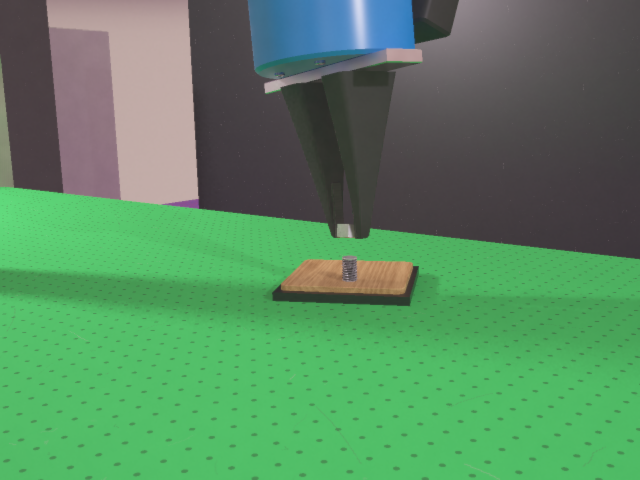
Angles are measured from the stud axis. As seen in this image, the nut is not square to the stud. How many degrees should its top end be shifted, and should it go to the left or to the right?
4 degrees, to the left
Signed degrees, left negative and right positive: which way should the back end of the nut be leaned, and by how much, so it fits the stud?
-4°
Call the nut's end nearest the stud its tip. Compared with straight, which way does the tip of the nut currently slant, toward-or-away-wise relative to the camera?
Toward the camera
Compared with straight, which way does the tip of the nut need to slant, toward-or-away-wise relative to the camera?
Away from the camera
